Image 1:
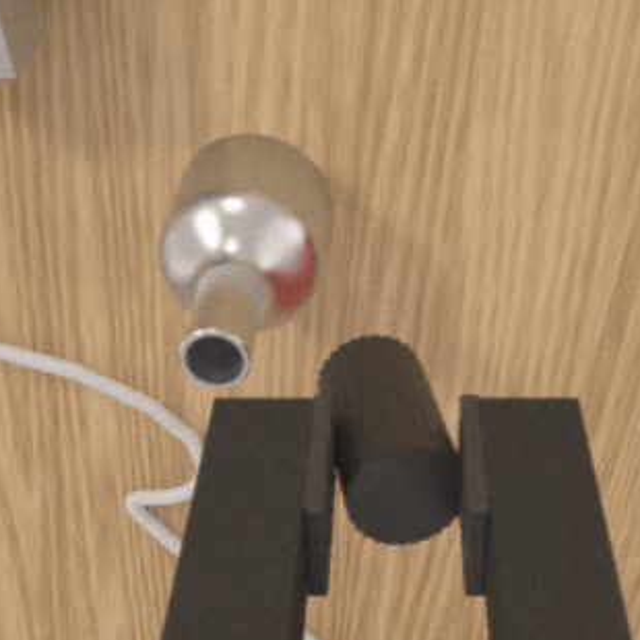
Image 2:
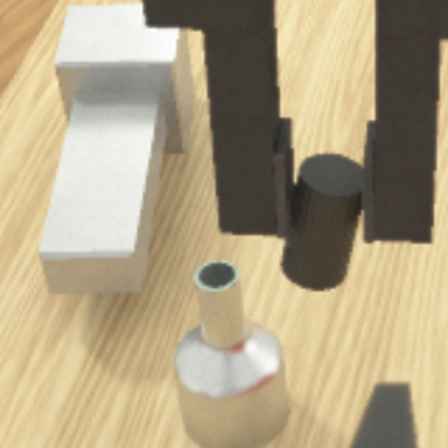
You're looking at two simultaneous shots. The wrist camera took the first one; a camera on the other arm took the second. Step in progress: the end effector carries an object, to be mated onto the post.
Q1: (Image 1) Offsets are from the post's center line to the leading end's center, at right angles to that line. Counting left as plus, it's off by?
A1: -22 mm
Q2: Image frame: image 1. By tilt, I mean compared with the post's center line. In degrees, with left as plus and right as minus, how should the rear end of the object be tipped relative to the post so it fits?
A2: +11°
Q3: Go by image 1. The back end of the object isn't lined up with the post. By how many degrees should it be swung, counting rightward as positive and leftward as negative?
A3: -11°
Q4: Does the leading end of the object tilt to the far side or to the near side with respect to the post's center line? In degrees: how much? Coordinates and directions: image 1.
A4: far side, 6 deg
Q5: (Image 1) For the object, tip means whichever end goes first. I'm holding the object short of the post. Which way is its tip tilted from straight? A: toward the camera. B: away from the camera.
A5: B
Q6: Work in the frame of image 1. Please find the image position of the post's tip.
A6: (214, 360)
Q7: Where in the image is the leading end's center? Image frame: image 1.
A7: (370, 381)
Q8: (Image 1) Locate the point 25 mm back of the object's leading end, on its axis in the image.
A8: (403, 486)
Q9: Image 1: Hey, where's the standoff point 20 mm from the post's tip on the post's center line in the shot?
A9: (191, 447)
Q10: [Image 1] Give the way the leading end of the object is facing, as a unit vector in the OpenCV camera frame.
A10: [-0.18, -0.56, 0.81]
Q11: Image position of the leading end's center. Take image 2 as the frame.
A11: (313, 268)
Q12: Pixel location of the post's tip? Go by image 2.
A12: (217, 275)
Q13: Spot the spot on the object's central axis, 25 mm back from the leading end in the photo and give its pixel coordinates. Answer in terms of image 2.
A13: (332, 182)
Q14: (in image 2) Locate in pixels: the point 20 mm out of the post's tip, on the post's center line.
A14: (208, 209)
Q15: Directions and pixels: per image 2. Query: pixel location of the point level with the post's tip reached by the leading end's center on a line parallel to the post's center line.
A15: (314, 280)
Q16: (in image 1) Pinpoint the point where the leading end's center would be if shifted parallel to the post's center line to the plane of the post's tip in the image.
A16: (371, 367)
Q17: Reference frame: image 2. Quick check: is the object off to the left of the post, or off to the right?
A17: It's off to the right.
